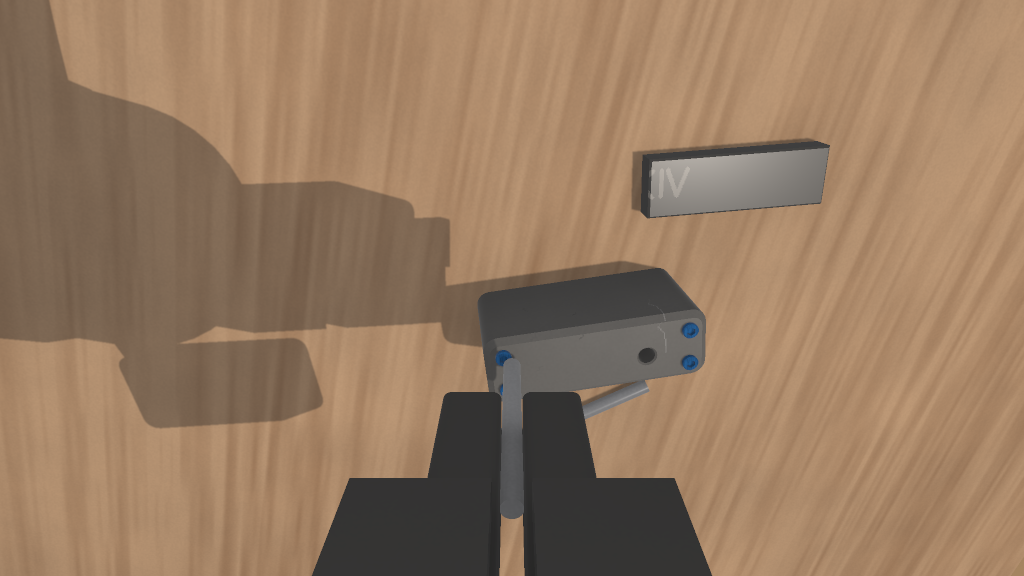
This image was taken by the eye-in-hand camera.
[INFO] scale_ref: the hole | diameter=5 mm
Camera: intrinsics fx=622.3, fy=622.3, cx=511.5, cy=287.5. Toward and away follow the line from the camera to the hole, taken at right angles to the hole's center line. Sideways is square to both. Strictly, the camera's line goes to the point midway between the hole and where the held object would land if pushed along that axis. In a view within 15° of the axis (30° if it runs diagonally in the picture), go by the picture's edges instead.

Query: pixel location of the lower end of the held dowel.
[511, 365]

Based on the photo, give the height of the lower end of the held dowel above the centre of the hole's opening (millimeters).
3

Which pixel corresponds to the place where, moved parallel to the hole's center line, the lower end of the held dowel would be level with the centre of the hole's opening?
[510, 360]

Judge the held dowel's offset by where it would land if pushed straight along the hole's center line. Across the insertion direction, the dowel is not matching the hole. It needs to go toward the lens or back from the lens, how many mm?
Back from the lens, 15 mm.

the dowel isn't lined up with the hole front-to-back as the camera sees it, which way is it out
forward, toward the camera

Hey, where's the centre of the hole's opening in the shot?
[647, 356]

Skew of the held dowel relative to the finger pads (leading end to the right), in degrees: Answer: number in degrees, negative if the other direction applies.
0

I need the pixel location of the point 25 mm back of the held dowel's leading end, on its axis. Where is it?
[511, 413]

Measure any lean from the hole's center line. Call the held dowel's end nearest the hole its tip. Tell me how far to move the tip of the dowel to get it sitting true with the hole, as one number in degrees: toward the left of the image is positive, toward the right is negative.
4°

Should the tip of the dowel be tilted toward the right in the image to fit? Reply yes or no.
no

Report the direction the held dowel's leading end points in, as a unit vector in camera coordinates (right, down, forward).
[0.00, -0.35, 0.94]

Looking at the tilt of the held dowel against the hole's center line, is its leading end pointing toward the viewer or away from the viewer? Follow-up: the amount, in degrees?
5 deg away

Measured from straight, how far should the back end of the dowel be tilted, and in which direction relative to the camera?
5°, away from the camera

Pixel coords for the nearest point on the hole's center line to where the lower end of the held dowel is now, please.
[650, 361]

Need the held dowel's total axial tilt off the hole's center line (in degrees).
7
